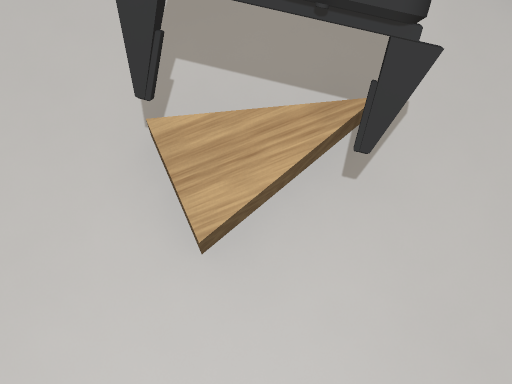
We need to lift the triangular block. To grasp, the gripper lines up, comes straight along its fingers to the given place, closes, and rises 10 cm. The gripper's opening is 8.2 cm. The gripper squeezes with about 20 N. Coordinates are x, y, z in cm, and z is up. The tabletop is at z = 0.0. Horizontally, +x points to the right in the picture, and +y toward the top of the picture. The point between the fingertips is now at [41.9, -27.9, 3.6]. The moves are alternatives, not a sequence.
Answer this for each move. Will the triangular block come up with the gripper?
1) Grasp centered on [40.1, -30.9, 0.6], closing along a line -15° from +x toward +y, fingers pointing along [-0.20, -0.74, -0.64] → No.
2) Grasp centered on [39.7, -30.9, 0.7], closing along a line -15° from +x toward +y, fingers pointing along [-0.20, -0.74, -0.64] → No.
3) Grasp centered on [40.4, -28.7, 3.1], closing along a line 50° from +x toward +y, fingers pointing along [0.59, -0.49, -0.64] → No.
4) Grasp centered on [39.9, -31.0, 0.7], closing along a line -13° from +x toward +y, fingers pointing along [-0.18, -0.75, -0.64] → No.
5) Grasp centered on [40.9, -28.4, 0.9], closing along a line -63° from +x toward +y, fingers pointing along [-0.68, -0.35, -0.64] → Yes.
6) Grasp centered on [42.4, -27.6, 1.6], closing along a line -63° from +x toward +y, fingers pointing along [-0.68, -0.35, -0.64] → Yes.
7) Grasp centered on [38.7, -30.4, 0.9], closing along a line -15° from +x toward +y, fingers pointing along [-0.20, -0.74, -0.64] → No.
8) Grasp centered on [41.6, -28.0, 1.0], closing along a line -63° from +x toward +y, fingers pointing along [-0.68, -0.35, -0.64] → Yes.
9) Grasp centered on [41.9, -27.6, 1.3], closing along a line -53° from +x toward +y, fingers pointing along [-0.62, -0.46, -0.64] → Yes.
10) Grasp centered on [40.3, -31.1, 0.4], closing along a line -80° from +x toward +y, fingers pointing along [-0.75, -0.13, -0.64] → No.
